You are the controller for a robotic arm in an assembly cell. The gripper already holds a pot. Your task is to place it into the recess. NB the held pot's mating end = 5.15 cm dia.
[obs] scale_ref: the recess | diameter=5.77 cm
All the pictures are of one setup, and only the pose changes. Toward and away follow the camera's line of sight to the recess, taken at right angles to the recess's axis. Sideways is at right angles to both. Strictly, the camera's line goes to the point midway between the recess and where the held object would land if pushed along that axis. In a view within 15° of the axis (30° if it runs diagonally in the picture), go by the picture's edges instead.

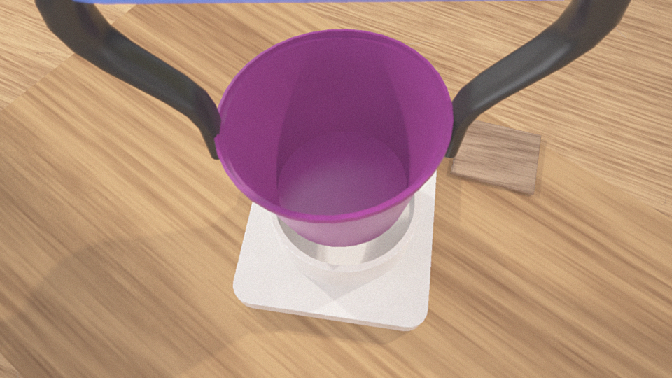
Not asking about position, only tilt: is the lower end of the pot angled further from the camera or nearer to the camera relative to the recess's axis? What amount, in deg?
Nearer, 4°
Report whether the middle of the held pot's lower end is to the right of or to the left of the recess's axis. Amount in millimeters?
Left, 1.3 mm
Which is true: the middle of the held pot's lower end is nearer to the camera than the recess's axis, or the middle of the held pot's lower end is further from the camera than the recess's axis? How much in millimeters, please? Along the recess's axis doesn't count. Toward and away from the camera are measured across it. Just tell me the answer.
Nearer, 0.8 mm
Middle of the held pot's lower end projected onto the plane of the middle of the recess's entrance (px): (341, 199)

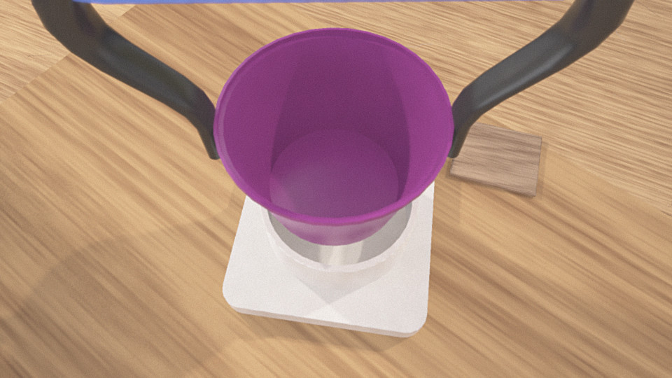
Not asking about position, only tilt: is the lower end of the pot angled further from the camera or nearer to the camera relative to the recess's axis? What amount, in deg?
0°
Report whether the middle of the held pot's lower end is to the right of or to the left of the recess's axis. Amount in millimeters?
Left, 2.1 mm
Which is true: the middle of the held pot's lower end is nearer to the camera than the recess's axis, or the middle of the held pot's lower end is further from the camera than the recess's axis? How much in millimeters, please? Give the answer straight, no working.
Further, 2.2 mm
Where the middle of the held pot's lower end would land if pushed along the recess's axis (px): (333, 190)

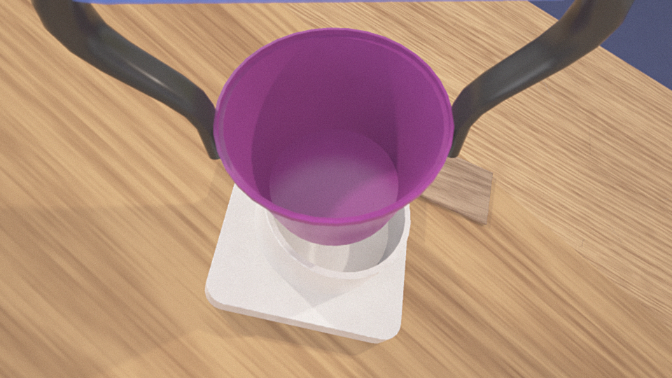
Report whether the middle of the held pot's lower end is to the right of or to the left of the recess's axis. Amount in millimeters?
Left, 6.9 mm
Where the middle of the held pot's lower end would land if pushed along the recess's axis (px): (325, 195)

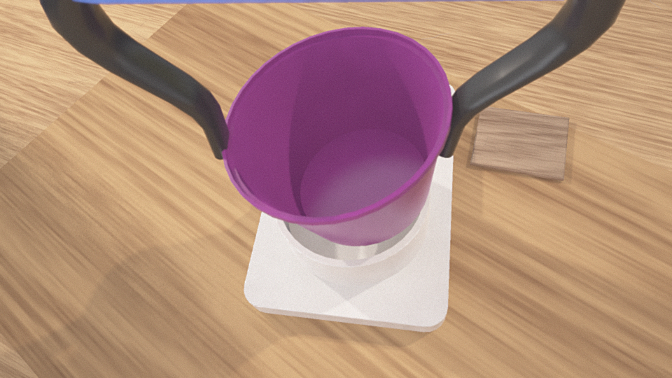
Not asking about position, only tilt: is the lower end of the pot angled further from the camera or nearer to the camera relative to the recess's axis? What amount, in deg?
Nearer, 2°
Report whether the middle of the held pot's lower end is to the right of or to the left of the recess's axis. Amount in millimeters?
Right, 5.2 mm
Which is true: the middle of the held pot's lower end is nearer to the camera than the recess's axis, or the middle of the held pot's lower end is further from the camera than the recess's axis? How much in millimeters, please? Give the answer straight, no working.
Nearer, 0.9 mm
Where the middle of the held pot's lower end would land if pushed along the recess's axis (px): (363, 190)

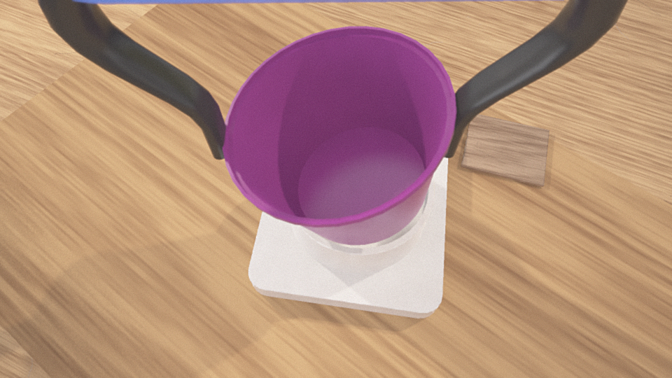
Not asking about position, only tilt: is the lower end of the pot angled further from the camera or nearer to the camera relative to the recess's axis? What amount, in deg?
Further, 2°
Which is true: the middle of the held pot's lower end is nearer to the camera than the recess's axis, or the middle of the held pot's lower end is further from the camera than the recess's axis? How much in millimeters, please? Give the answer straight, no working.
Nearer, 7.2 mm
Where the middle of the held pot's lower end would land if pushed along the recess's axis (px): (358, 198)

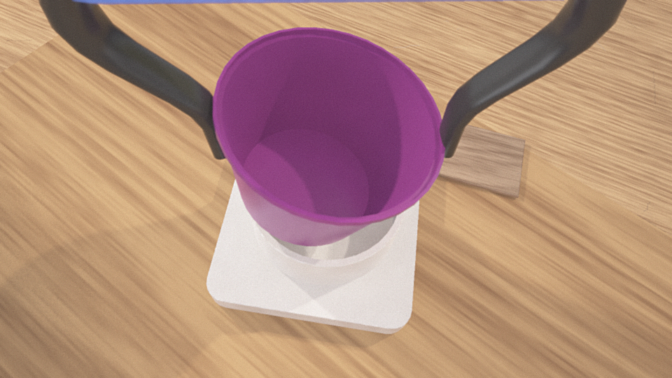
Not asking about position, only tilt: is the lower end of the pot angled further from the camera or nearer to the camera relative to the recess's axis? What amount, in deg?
Nearer, 1°
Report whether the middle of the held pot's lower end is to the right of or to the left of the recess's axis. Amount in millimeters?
Left, 8.2 mm
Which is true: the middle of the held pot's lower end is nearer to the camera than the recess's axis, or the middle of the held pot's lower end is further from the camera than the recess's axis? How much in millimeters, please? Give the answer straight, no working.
Nearer, 0.3 mm
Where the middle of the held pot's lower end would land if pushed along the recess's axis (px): (306, 190)

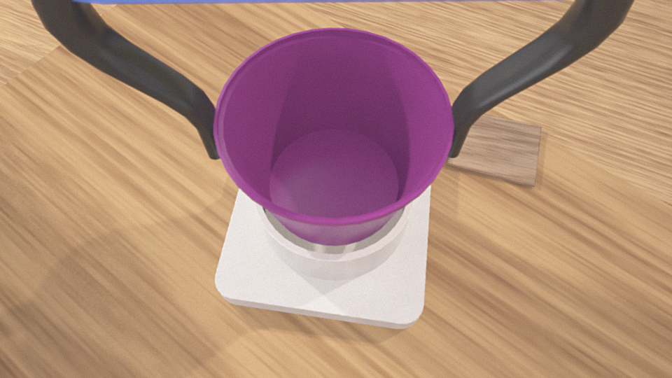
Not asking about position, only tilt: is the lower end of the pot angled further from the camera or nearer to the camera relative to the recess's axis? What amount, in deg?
0°
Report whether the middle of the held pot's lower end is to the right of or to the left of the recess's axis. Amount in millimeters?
0.0 mm
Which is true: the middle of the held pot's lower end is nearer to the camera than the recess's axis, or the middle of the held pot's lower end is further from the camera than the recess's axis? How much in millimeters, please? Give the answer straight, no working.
0.0 mm
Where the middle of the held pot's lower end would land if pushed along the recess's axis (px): (333, 183)

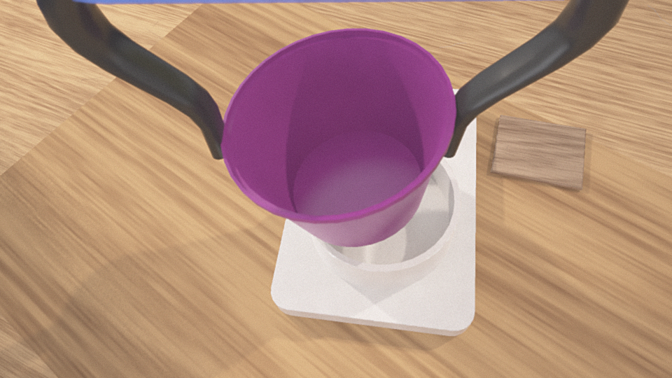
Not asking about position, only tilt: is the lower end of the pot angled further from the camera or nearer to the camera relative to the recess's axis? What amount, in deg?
Nearer, 1°
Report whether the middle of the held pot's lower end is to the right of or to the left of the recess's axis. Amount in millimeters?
Left, 9.3 mm
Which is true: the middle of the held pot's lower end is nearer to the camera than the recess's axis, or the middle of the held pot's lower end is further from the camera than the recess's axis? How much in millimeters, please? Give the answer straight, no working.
Further, 0.3 mm
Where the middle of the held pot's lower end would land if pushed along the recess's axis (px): (357, 196)
